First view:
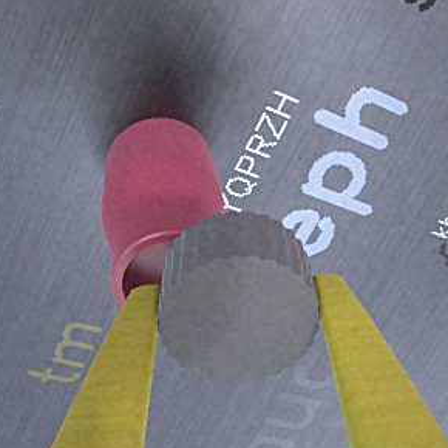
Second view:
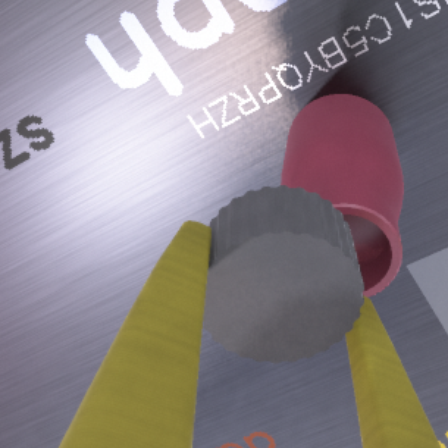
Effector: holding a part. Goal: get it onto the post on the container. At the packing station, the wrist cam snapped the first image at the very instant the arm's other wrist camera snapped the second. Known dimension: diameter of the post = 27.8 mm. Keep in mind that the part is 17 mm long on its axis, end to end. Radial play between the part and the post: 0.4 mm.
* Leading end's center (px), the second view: (278, 249)
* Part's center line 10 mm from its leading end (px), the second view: (279, 279)
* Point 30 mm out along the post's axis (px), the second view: (346, 349)
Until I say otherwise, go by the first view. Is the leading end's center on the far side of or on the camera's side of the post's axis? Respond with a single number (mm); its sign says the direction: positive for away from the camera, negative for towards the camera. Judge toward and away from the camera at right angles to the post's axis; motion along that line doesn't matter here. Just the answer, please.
-2
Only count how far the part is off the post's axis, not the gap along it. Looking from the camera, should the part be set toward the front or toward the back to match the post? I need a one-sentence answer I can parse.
It should be set toward the back.
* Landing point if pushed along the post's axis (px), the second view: (280, 236)
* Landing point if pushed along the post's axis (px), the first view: (233, 259)
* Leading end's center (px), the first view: (236, 272)
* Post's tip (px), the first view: (170, 281)
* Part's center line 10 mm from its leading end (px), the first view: (238, 301)
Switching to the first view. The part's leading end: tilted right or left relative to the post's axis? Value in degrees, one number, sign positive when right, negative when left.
+7
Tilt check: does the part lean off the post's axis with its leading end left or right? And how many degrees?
7 degrees right
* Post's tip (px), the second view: (343, 255)
